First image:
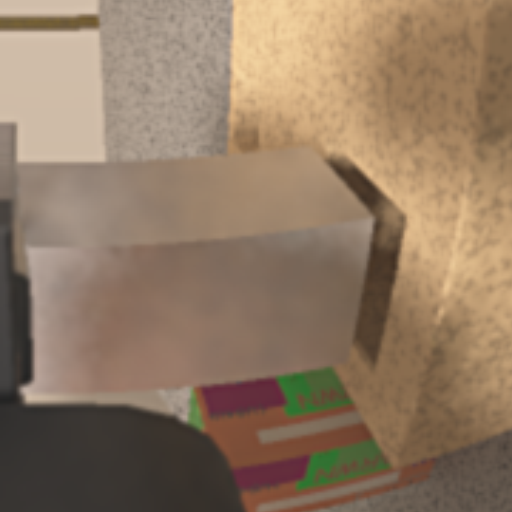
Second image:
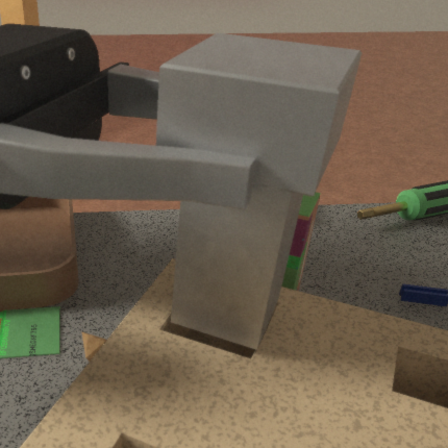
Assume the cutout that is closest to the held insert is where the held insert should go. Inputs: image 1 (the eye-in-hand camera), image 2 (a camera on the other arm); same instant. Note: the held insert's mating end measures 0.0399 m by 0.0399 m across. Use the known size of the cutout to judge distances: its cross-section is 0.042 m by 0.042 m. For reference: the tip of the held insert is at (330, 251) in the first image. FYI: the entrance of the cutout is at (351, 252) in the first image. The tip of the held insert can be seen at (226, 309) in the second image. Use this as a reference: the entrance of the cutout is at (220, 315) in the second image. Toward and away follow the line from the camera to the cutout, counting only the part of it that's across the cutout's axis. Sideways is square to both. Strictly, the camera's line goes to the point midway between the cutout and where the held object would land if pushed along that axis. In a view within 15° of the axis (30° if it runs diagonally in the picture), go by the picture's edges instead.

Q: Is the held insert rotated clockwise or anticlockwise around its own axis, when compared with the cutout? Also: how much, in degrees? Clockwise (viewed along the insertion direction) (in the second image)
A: 0.9 degrees anticlockwise

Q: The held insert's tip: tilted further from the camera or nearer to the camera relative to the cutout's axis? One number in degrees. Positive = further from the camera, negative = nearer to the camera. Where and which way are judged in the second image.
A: 0.4

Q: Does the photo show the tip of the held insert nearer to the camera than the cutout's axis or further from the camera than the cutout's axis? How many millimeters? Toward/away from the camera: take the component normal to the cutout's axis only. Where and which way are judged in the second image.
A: 0.7 mm nearer

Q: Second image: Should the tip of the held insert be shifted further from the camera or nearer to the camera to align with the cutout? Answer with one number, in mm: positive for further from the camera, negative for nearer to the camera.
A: 0.7

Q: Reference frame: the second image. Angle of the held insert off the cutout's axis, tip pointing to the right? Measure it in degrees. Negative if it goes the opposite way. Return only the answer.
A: -1.4

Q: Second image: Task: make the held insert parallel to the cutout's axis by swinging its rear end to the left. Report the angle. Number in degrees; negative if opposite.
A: 1.4
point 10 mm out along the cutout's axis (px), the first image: (311, 260)
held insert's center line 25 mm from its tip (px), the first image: (226, 265)
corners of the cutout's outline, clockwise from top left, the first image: (328, 141), (404, 217), (372, 370), (311, 277)
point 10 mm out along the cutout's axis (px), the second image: (222, 299)
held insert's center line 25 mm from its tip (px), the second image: (233, 265)
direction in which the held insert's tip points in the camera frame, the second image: [-0.03, 0.80, 0.60]
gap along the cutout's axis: 4.5 mm
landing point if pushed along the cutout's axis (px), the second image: (225, 317)
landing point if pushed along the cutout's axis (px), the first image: (347, 247)

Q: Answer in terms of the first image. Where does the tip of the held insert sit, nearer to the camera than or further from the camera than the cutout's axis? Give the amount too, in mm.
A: 1.8 mm further

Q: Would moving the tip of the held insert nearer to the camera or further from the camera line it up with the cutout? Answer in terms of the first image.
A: nearer
